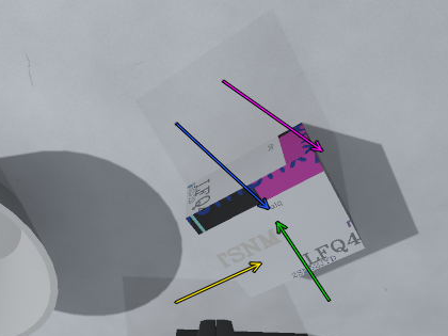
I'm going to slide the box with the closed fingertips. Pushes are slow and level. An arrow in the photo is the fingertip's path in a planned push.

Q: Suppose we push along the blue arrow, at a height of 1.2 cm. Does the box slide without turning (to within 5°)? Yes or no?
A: Yes
